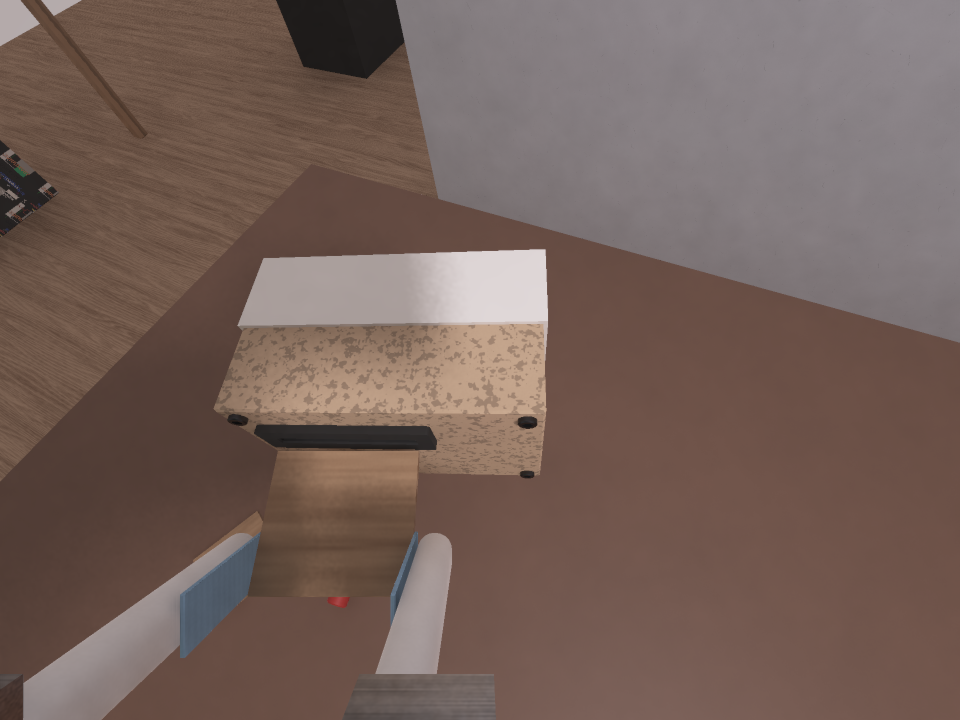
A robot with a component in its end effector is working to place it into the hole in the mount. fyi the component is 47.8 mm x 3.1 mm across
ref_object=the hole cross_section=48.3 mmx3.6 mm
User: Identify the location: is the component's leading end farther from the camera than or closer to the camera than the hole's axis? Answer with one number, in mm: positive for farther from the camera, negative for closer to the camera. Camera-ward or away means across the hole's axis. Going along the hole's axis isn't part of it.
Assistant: 0.4
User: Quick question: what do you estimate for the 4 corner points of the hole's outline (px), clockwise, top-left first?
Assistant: (278, 439), (414, 440), (416, 444), (283, 442)
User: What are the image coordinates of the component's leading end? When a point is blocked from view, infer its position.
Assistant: (349, 451)
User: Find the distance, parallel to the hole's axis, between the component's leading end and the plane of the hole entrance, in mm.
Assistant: 3.2 mm
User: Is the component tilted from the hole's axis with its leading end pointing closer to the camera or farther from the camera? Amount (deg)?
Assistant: 2° closer
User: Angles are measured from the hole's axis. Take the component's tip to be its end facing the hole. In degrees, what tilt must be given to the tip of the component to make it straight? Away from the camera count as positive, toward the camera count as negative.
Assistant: +2°
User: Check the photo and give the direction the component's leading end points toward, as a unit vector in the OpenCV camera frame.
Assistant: [0.00, -0.89, 0.45]
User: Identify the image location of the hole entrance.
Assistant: (346, 441)
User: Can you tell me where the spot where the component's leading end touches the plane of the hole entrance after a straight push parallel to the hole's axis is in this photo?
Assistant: (351, 442)
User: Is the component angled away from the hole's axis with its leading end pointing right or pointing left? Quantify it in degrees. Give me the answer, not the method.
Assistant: 3° left
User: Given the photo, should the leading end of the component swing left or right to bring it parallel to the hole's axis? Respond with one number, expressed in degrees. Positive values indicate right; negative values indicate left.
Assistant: 3
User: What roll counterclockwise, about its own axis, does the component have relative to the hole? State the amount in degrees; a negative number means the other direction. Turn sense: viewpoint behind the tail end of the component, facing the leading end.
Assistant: -5
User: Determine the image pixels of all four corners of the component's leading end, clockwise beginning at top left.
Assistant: (278, 450), (418, 450), (419, 452), (281, 452)
